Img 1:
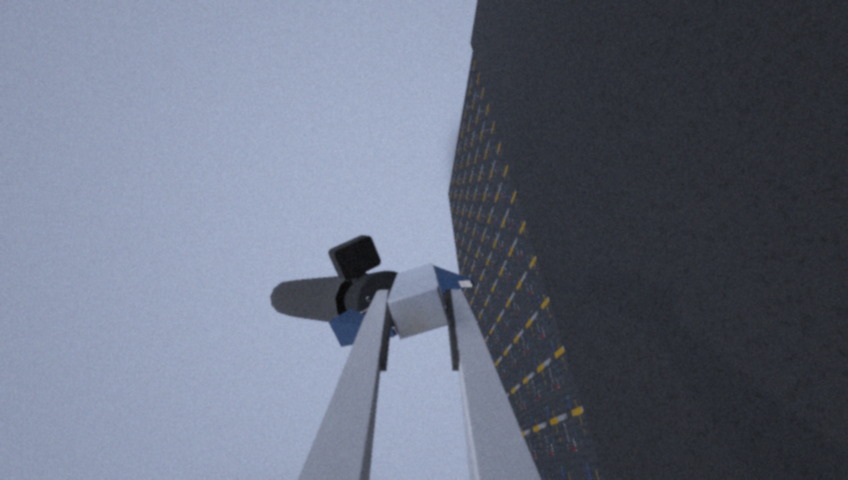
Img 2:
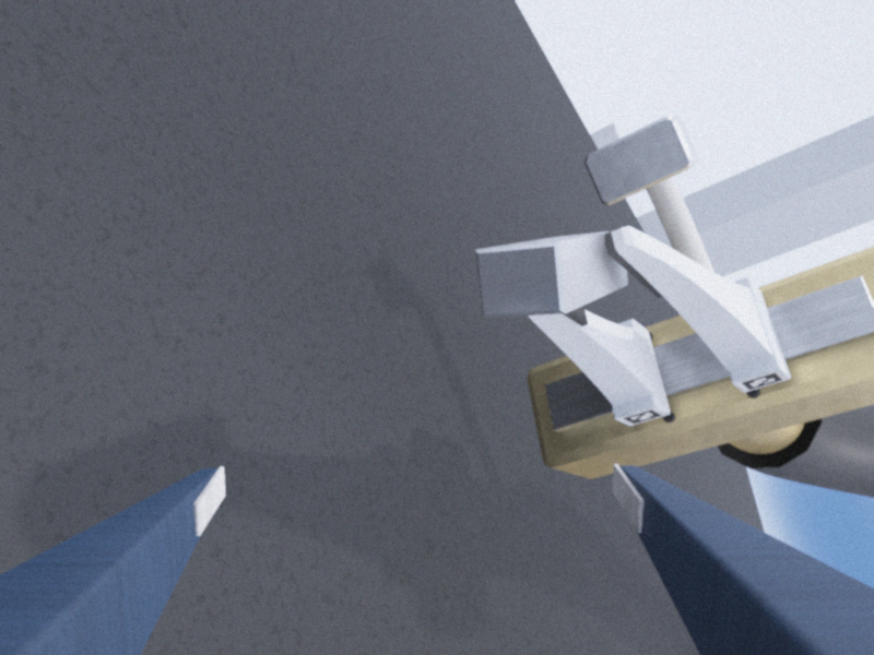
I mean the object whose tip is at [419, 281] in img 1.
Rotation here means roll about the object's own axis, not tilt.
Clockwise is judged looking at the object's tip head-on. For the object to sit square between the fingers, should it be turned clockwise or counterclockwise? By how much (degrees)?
Counterclockwise, 18°

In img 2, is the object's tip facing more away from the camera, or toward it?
Toward

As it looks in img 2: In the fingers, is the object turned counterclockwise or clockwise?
Clockwise

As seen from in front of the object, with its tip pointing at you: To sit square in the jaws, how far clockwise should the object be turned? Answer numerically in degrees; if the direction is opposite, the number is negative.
-18
